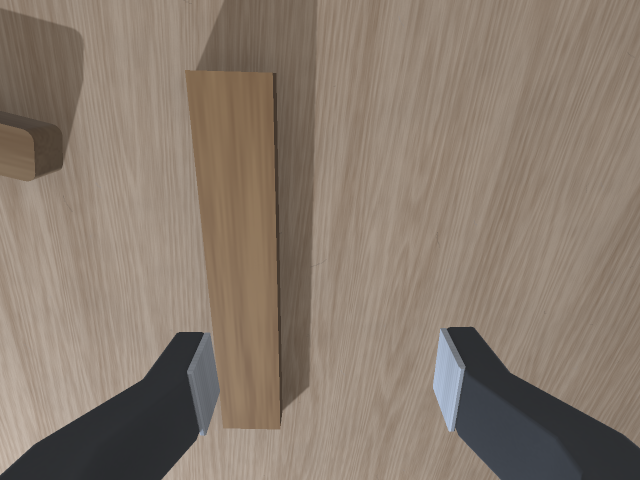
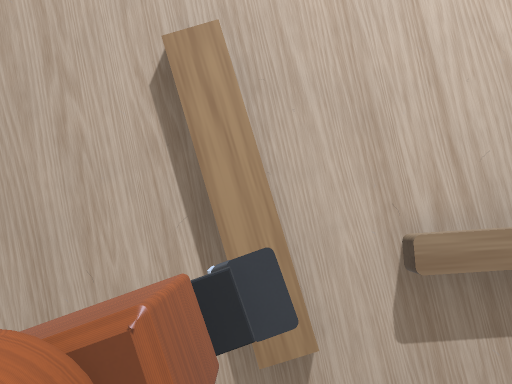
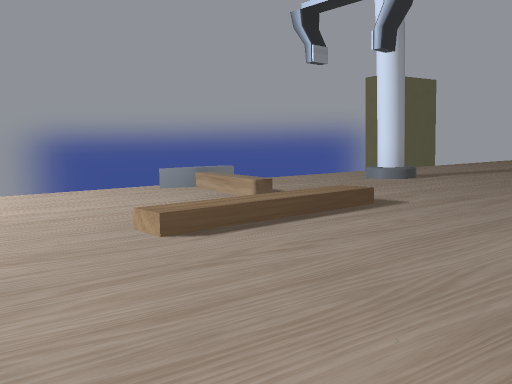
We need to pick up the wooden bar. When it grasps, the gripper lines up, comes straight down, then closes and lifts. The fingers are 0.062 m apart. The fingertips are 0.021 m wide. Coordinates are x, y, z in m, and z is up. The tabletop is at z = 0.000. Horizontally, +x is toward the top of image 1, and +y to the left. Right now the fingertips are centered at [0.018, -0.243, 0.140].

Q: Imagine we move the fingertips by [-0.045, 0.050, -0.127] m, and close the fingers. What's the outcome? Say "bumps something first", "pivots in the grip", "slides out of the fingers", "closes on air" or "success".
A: success
